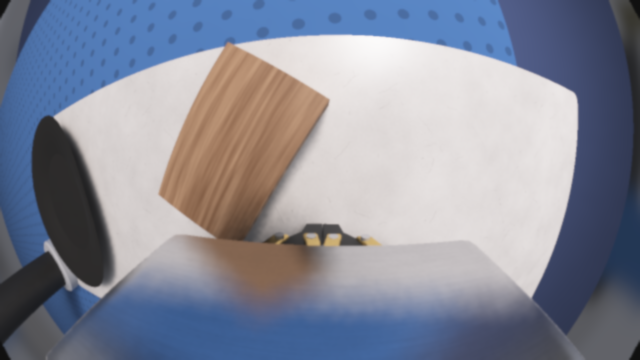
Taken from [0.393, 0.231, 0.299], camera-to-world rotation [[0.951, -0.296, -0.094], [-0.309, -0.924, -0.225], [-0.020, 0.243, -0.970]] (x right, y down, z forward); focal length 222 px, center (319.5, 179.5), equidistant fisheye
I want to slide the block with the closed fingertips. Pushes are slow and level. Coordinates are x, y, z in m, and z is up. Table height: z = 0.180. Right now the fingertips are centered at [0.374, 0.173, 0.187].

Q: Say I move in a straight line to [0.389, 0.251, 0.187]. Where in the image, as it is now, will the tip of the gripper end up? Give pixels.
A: [304, 89]

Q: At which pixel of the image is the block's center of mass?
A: [238, 148]

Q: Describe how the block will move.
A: It slides, and turns counterclockwise by about 30° (seen from above).

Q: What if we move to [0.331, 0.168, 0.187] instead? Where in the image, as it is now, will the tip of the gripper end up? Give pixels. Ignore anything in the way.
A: [259, 259]
